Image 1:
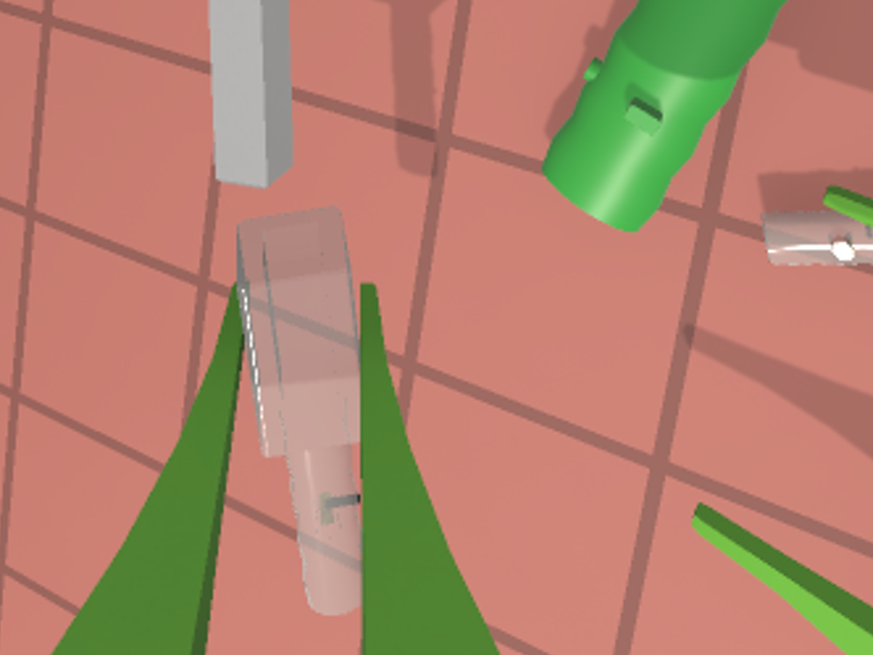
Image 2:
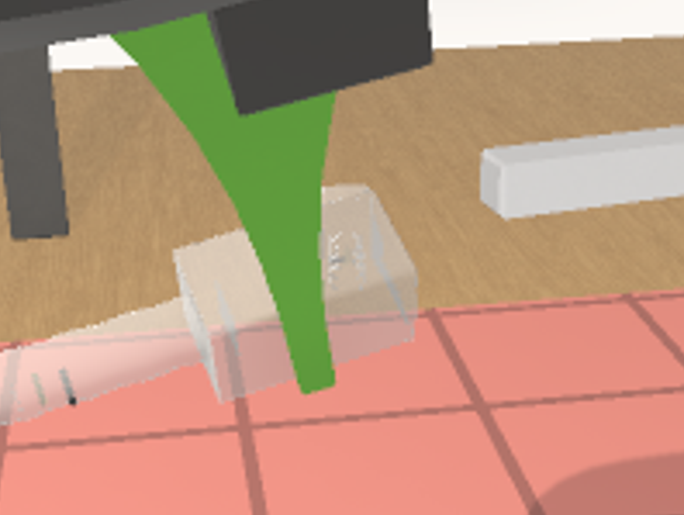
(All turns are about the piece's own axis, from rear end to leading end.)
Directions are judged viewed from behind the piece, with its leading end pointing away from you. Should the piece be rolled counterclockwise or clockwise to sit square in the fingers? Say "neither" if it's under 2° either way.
Counterclockwise
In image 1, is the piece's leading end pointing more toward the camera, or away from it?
Toward
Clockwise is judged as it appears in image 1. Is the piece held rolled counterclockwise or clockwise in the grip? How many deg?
Counterclockwise, 6°
